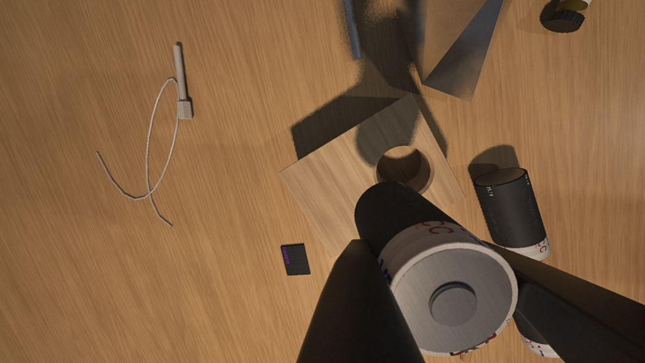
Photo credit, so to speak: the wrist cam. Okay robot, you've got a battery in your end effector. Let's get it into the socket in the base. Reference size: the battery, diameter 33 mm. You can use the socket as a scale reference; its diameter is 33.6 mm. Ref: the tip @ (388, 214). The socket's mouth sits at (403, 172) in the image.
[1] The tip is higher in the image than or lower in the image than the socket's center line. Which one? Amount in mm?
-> 10.8 mm lower

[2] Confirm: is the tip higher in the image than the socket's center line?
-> no

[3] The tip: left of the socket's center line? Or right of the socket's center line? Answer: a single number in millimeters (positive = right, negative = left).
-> -10.4

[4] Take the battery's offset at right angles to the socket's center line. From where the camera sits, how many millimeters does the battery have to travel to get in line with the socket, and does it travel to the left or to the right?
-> 10.4 mm, to the right
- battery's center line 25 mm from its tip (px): (405, 237)
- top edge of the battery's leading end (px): (390, 180)
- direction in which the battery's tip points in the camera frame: [-0.02, -0.24, 0.97]

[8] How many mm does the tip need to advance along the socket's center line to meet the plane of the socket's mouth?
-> Can't tell exactly when looking along the axis: about 42 to 60 mm. A look from the side would settle it.
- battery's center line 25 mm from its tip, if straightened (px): (391, 237)
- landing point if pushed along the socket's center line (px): (385, 188)
